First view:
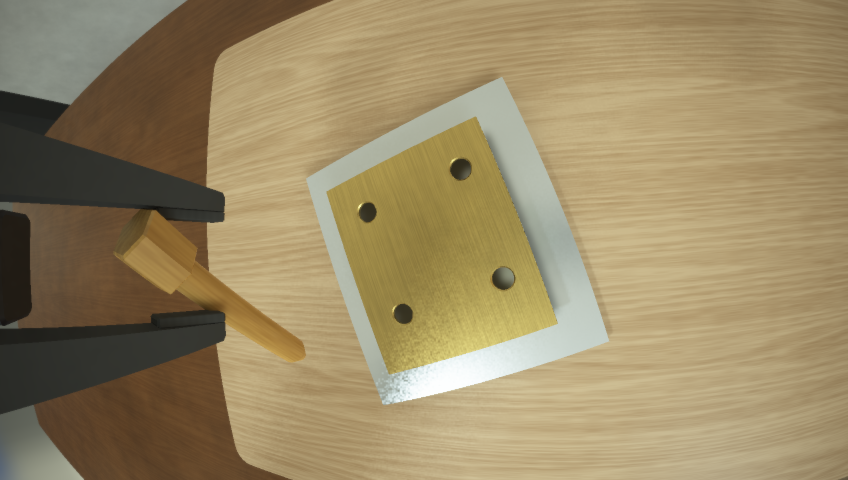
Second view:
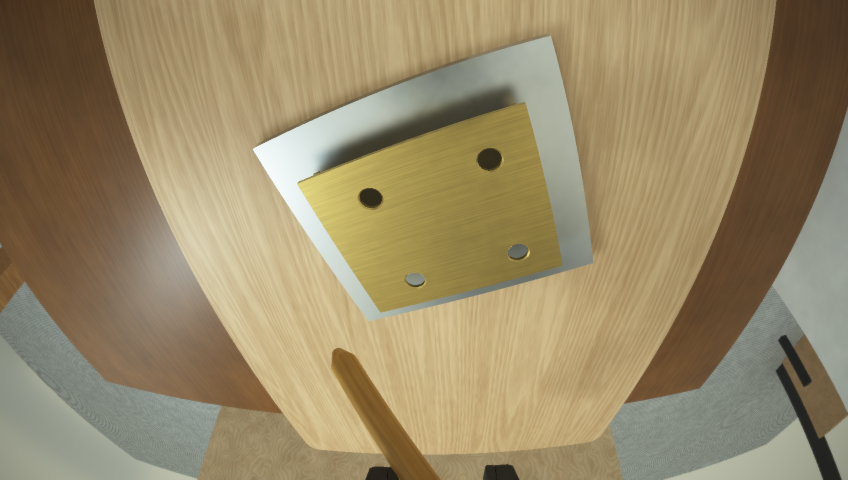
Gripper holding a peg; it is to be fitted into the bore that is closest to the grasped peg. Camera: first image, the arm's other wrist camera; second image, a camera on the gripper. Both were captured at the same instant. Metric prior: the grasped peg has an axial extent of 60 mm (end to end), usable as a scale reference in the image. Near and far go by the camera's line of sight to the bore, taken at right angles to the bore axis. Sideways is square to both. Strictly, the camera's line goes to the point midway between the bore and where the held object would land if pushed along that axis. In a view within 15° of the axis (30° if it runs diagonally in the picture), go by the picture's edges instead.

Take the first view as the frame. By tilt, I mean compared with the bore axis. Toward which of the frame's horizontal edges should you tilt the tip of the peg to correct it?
Toward the top edge
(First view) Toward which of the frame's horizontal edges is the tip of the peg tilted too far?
Toward the bottom edge
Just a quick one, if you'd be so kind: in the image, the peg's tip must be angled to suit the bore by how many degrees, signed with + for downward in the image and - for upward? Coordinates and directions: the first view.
-31°
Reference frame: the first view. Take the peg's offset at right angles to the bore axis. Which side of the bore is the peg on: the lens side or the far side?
the lens side
